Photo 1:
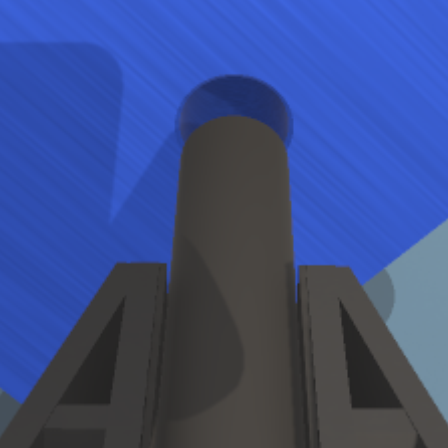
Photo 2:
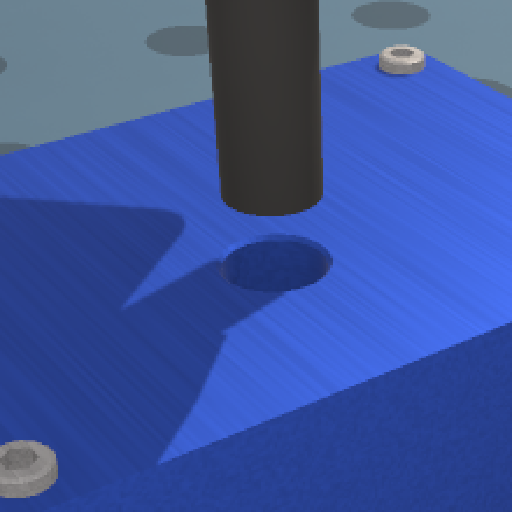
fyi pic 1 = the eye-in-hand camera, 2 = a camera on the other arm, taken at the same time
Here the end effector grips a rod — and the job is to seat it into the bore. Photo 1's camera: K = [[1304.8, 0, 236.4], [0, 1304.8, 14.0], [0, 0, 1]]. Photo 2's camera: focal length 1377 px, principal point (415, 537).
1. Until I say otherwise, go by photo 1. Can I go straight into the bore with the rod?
Yes. It's lined up and straight, so guide it straight in.
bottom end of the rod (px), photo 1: (234, 163)
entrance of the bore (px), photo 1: (234, 127)
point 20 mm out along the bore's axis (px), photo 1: (232, 232)
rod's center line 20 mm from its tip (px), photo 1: (232, 280)
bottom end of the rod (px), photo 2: (272, 192)
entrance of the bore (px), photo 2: (274, 262)
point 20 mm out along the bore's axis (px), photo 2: (265, 84)
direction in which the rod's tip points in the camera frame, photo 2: [-0.02, 0.76, 0.65]
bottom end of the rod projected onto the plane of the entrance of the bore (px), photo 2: (276, 260)
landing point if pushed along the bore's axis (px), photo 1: (234, 124)
